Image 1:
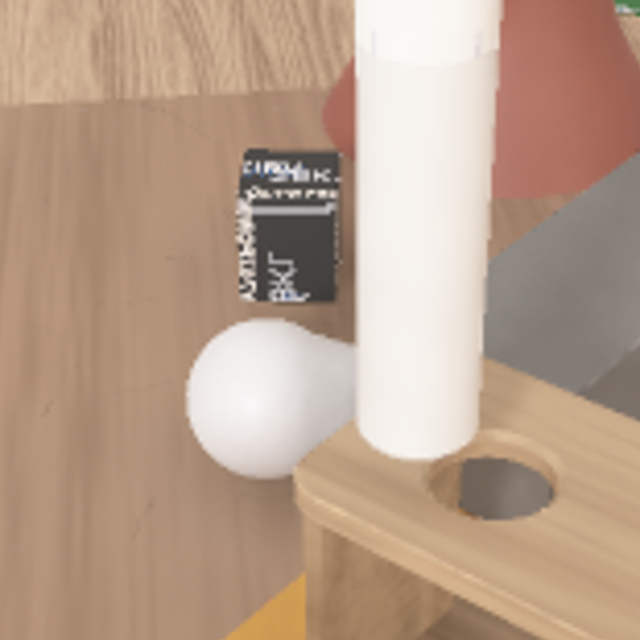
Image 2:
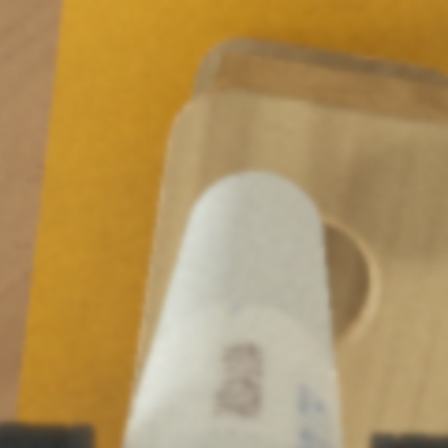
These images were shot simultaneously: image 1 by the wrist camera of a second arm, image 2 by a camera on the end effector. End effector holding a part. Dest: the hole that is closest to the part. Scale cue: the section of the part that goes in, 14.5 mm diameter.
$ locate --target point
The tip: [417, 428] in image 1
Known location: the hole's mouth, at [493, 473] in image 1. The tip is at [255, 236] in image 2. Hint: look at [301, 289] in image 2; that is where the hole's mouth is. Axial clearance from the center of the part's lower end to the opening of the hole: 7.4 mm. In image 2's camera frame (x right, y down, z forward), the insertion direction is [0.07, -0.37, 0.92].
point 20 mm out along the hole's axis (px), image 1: [503, 337]
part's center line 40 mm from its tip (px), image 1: [425, 120]
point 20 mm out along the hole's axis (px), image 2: [302, 347]
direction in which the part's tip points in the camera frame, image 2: [0.07, -0.36, 0.93]
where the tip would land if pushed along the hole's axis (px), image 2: [256, 219]
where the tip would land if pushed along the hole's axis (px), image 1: [415, 476]

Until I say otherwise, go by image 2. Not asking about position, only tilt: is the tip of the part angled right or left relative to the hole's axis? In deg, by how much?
0°

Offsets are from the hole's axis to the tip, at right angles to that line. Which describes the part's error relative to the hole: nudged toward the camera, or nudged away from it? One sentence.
It's nudged toward the camera.

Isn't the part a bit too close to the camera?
Yes

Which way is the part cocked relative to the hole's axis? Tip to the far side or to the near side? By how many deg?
far side, 1°

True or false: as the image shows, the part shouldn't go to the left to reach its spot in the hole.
True

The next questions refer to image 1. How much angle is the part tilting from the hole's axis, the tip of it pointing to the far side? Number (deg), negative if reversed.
0
